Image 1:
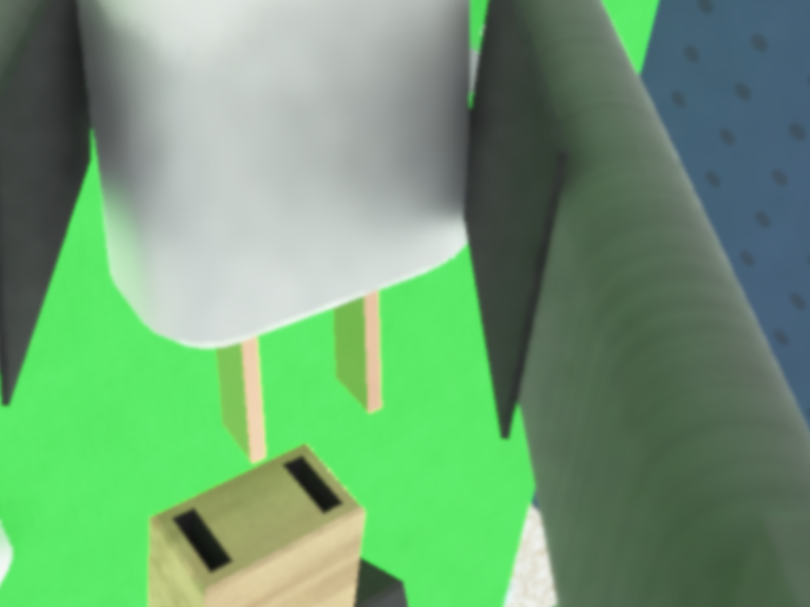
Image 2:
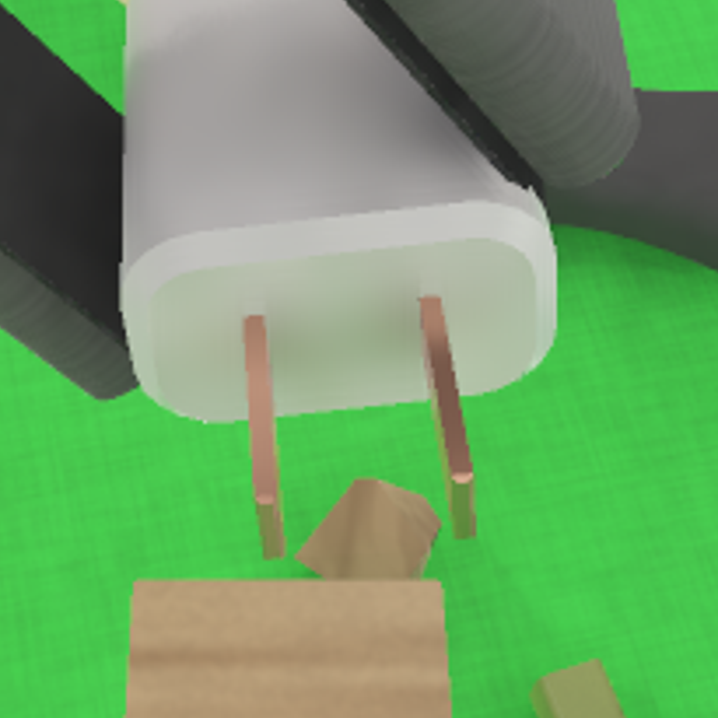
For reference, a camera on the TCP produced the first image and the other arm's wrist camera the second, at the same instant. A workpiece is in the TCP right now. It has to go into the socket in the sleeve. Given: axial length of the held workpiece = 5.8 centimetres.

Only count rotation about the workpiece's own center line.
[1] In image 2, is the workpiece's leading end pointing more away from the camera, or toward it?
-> Toward
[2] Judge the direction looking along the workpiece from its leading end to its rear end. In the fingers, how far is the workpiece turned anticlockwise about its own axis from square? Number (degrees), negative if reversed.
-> -30
